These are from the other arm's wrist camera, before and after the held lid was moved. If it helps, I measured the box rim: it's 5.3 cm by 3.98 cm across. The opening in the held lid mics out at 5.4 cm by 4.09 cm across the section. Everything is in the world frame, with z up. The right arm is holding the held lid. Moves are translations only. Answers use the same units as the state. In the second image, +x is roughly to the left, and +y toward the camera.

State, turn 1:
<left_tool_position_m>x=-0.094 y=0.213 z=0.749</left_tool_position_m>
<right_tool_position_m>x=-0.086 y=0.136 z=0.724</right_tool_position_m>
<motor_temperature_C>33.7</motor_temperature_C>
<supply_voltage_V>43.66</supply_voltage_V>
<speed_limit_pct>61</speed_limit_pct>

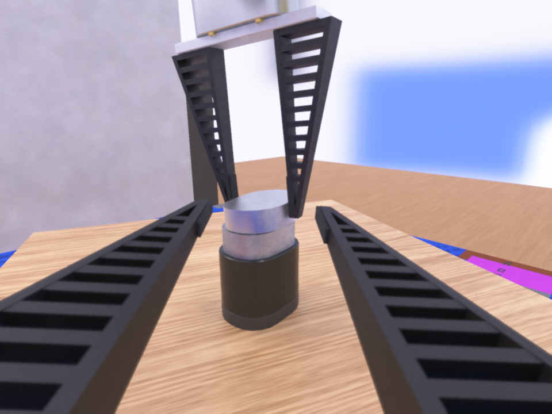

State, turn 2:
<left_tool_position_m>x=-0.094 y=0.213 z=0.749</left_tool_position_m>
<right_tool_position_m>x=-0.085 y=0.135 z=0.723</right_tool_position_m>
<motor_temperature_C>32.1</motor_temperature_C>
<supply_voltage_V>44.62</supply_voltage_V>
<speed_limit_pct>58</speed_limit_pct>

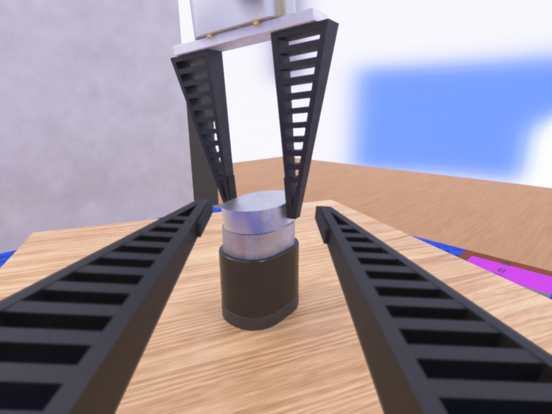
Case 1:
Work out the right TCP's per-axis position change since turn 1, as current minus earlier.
x=0.001 y=-0.001 z=-0.001
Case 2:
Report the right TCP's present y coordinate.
0.135
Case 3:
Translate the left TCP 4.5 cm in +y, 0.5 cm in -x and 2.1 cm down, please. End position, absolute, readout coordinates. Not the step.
x=-0.099 y=0.258 z=0.728
